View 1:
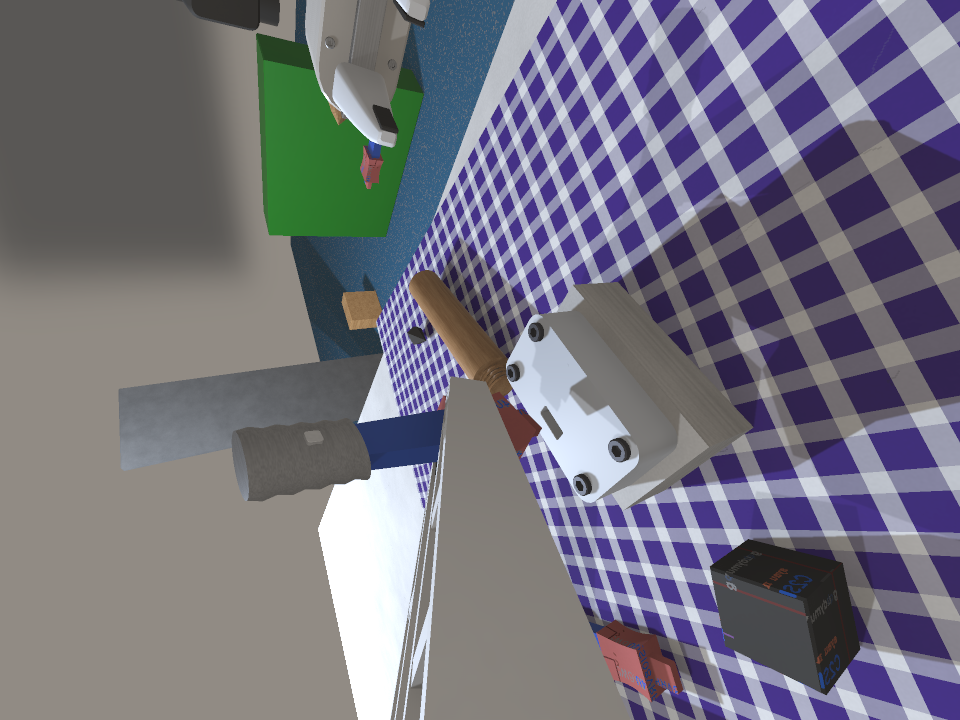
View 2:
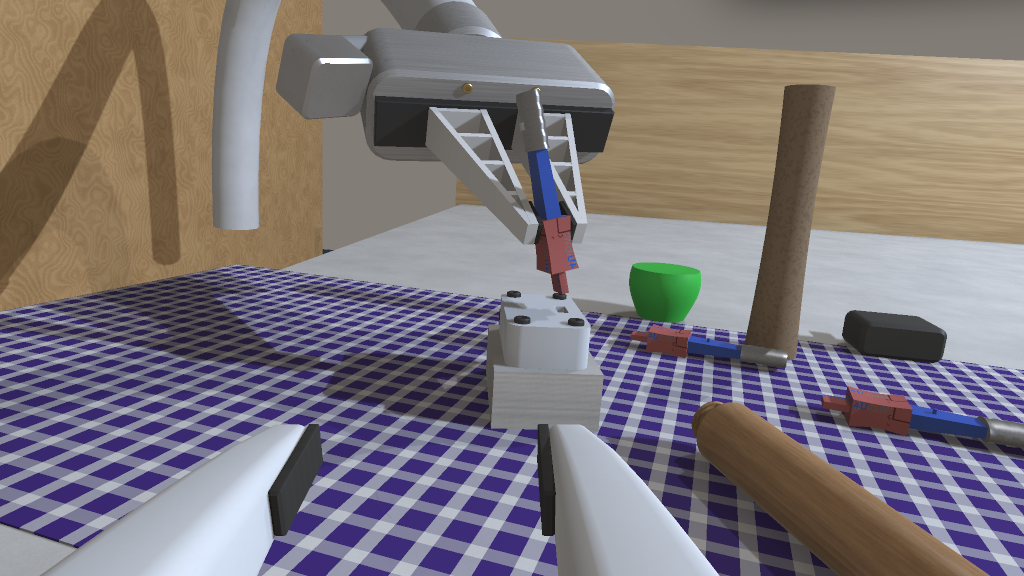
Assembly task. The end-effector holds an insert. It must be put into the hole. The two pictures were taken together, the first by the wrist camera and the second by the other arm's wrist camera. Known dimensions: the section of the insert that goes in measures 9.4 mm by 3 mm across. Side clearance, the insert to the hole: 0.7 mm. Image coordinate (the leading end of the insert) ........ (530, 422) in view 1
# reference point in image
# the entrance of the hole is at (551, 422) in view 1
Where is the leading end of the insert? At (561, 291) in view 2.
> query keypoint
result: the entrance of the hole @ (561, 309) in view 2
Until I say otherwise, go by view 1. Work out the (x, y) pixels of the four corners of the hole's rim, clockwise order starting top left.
(545, 405), (563, 433), (557, 440), (540, 412)
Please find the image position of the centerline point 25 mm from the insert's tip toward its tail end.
(468, 431)
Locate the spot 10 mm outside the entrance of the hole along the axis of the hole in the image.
(526, 429)
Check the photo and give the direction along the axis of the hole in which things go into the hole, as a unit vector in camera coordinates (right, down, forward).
[0.85, -0.14, 0.51]
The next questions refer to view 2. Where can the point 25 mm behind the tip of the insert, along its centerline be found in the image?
(550, 231)
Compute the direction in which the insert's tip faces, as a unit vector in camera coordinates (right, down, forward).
[0.18, 0.96, 0.20]
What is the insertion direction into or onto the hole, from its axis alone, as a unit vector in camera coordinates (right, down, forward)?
[-0.06, 0.98, 0.21]
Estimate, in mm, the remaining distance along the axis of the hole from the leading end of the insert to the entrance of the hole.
7.6 mm
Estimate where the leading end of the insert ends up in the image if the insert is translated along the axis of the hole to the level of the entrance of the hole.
(559, 310)
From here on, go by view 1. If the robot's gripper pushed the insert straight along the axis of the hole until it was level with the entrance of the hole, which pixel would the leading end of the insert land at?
(549, 416)
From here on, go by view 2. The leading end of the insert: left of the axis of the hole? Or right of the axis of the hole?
left
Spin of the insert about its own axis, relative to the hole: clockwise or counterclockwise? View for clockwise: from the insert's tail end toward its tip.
counterclockwise
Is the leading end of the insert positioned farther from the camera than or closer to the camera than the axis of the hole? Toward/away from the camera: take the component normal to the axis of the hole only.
closer
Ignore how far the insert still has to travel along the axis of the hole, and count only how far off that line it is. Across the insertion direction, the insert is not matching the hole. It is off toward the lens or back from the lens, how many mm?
Toward the lens, 1.7 mm.
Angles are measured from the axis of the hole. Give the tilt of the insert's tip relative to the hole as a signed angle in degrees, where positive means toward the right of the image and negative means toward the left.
+14°
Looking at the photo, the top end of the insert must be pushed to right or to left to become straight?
right
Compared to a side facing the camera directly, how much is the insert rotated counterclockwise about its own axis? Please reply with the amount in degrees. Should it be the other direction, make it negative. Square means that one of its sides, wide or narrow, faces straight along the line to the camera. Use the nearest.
21
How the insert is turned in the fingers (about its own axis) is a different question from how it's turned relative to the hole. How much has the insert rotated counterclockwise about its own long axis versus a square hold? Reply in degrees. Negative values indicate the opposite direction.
0
